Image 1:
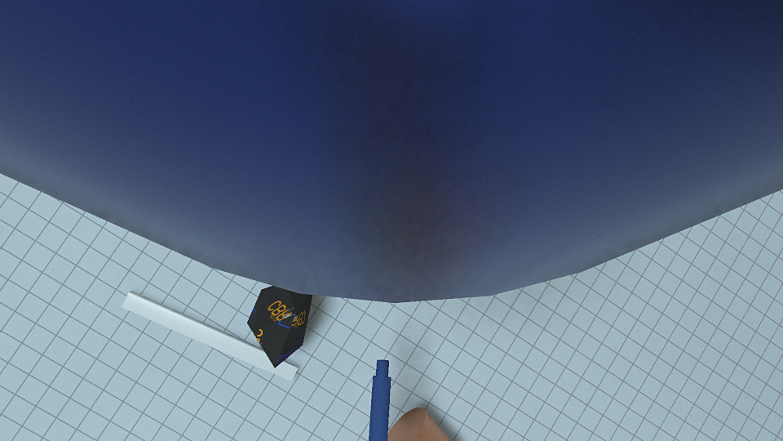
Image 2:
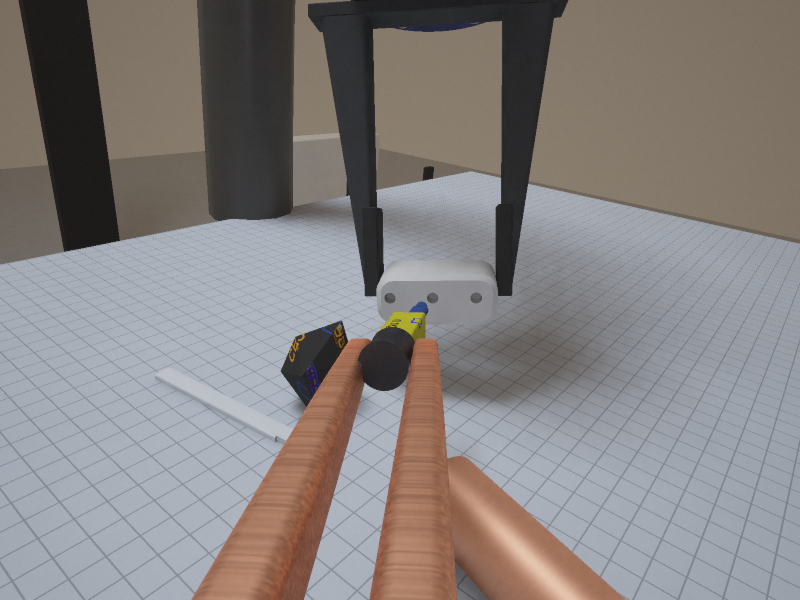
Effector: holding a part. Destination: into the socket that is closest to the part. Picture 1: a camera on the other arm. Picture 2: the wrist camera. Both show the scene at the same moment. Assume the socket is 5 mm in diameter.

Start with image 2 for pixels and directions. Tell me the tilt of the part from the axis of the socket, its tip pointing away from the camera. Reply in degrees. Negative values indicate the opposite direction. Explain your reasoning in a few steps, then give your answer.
If it were straight, the part would be seen about 21° from end-on
It's seen about 14° from end-on
Its rear end leans 21 - 14 = 7° toward the camera, so its tip points away from the camera
So: 7

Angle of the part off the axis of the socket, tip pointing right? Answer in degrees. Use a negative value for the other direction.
5

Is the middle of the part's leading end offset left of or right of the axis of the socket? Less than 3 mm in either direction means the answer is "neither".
left

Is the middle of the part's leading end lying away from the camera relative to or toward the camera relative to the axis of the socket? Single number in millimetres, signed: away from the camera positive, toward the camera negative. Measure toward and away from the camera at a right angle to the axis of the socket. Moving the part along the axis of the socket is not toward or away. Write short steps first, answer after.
Image 2: tip at [421, 307], socket at [432, 298]
Image 1: tip at [383, 360], socket at [390, 284]
Let g be the gap along the axis, d the offset away from image 2's camera, and s the offset to the right in image 2
s ≈ -3.7 mm
In image 2 it looks 4.2 mm out along the axis: 0.33 g + 0.94 d + 0.02 s = 4.2
In image 1 it looks 27.7 mm out along the axis: 1.0 g - 0.07 d - 0.01 s = 27.7
Solving: g = 27.3 mm, d = -5.0 mm
So: -5.0

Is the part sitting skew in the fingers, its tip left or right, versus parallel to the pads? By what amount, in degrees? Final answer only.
4° right

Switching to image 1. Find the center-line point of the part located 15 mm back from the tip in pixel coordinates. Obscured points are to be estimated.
[380, 403]

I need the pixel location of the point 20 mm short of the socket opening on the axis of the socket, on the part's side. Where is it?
[390, 336]

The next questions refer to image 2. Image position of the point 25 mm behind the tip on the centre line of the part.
[412, 321]

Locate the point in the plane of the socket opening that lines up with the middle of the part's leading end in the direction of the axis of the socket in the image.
[426, 285]

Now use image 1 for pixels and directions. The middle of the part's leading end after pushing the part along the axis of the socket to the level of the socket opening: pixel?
[383, 285]
